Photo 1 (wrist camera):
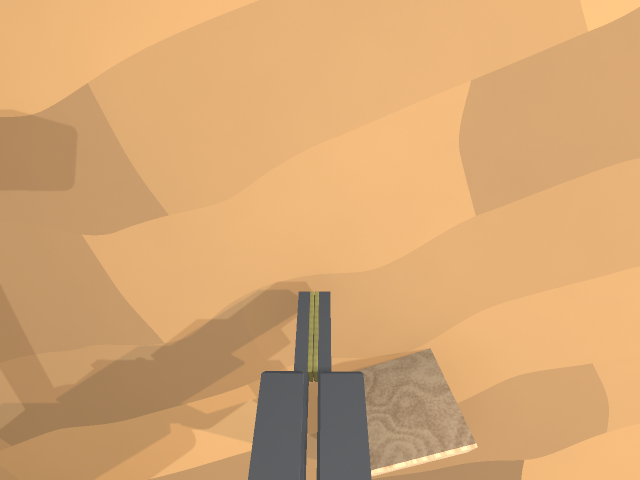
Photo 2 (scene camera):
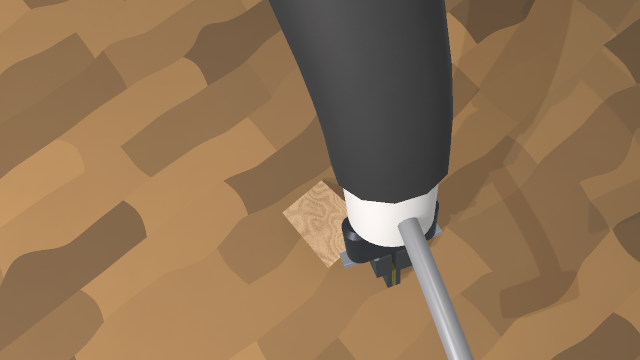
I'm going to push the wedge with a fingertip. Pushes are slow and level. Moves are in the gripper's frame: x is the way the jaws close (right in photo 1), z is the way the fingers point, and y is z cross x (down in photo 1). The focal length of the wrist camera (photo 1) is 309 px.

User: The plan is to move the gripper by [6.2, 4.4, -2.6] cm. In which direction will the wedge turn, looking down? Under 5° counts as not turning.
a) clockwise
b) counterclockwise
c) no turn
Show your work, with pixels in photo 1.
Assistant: The push goes from [315, 298] to [443, 389].
In photo 1, it goes mostly right.
The center of mass is at [401, 429]. Projected to the push's height, it's at [397, 414].
The push's line passes above the center of mass.
Pushing right, above the center of mass, turns it clockwise.
Answer: a
